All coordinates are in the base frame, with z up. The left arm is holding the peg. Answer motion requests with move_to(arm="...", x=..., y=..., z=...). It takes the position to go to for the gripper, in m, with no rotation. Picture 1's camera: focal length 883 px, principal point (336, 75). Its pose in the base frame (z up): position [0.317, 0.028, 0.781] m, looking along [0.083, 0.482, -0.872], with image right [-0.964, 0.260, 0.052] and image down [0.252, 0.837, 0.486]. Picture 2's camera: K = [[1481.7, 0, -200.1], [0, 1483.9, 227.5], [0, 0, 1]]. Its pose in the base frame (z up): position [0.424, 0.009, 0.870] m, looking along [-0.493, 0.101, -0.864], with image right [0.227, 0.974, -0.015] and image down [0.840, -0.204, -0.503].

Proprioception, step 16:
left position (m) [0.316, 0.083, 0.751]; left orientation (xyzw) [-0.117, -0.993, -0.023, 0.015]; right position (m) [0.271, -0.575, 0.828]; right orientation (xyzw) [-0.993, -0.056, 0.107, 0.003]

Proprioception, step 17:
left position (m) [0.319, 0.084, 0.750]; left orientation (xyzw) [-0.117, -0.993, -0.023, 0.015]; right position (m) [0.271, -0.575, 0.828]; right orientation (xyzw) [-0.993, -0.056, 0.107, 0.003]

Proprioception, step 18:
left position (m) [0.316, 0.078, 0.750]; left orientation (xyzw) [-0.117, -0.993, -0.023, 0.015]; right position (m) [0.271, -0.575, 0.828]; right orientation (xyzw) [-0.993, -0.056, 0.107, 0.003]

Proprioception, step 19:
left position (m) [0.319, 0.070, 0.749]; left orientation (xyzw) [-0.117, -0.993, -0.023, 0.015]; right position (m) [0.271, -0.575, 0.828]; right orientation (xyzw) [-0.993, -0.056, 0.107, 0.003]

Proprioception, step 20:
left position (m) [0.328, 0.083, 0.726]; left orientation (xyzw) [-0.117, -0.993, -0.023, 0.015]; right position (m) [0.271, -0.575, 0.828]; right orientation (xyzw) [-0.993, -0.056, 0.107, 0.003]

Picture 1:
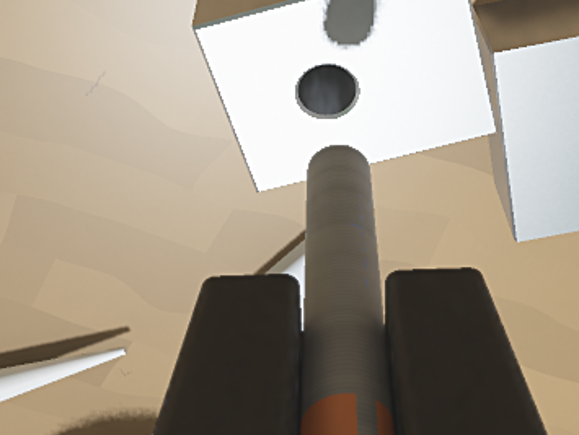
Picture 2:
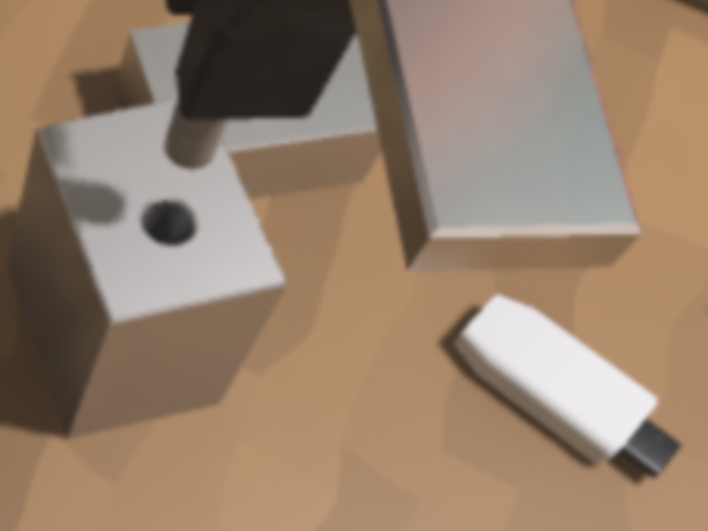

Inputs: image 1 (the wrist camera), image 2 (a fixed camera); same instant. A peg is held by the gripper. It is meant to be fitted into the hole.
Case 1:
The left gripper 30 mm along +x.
move_to(arm="left", x=0.358, y=0.083, z=0.726)
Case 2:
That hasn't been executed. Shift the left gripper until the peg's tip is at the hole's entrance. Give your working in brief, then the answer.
Now at [0.328, 0.083, 0.726]
Move by [0.001, 0.001, -0.019]
x: 0.328 + 0.001 = 0.329
y: 0.083 + 0.001 = 0.084
z: 0.726 - 0.019 = 0.707
=> move_to(arm="left", x=0.329, y=0.084, z=0.707)
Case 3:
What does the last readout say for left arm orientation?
[-0.117, -0.993, -0.023, 0.015]
